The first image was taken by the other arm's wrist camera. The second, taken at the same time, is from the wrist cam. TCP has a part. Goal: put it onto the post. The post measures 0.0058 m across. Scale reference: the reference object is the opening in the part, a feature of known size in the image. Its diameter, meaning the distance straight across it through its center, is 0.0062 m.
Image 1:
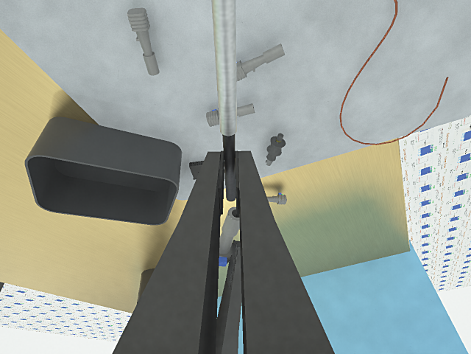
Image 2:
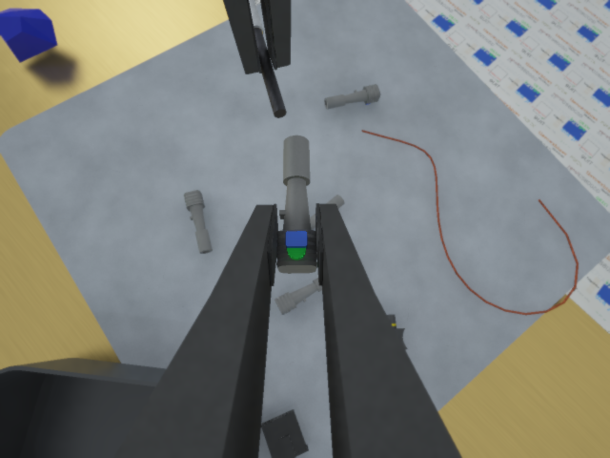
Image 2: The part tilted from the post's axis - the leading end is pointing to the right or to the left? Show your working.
Leading end at [296, 142]
50 mm back along its center line: [297, 257]
If it were straight, that would be at [330, 253]
The difference has a component of 32.8 px to the left
At about 2.66 px/mm, that's 32.8 / 2.66 = 12.3 mm
Its rear end leans asin(12.3 / 50) = 14° that way, so its leading end points to the right
Final answer: Right

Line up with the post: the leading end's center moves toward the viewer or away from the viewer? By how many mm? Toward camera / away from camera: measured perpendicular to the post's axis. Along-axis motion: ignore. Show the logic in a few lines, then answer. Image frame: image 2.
Image 2: leading end at [296, 142], post at [280, 113]
Image 1: leading end at [236, 213], post at [231, 197]
Let g be the gap along the axis, d the offset away from image 2's camera, and s the offset to the right in image 2
s ≈ 3.0 mm
In image 2 it looks 12.9 mm out along the axis: 0.8 g + 0.6 d - 0.01 s = 12.9
In image 1 it looks 9.9 mm out along the axis: 0.63 g - 0.77 d + 0.12 s = 9.9
Solving: g = 15.8 mm, d = 0.5 mm
Final answer: Toward, 0.5 mm

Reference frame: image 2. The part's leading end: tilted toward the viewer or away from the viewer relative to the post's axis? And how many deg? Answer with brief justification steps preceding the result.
If it were straight, the part would be seen about 58° from end-on
It's seen about 56° from end-on
Its rear end leans 58 - 56 = 2° toward the viewer, so its leading end points away from the viewer
Final answer: Away, 2°
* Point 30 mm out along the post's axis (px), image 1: [232, 226]
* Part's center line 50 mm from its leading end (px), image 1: [220, 252]
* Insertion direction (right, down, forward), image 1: [-0.01, -0.69, -0.72]
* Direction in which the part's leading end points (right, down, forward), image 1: [0.24, -0.68, -0.69]
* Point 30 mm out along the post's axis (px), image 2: [298, 173]
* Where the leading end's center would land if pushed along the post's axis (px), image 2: [287, 112]
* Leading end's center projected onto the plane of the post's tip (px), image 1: [236, 197]
